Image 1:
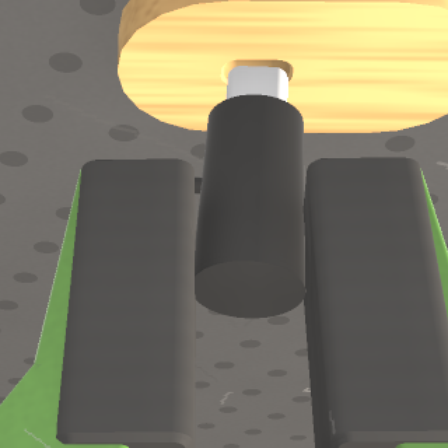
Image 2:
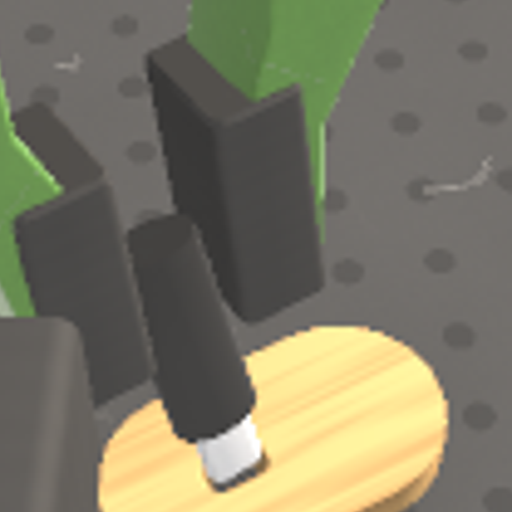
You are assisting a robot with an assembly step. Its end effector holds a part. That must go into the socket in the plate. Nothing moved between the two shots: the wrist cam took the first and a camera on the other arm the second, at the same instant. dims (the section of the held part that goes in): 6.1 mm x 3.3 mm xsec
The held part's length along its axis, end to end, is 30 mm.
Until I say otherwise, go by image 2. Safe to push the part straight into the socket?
Not yet. Tilt the part's back end 13° right and 15° closer to the camera, pivoting on its tip. Turn it 3° clockwise, as seen from its back end. Then push it straight in.

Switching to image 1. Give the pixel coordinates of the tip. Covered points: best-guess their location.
(257, 79)

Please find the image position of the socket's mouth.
(256, 73)

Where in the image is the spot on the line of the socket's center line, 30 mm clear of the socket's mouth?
(271, 346)

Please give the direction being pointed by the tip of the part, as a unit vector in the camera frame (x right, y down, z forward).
[0.07, -0.62, 0.78]

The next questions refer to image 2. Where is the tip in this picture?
(234, 463)

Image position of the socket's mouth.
(234, 466)

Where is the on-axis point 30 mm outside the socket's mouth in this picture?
(226, 298)

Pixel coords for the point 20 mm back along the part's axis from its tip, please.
(180, 322)

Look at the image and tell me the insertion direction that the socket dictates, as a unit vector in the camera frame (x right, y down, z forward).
[-0.02, 0.58, 0.81]

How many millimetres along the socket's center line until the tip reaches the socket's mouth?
0.8 mm

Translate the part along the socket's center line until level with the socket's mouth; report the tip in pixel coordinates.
(234, 466)

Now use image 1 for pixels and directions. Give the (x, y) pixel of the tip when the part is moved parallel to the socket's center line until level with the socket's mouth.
(257, 73)

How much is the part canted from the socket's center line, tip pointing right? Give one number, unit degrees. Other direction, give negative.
3

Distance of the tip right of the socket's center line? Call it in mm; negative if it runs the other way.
0.0
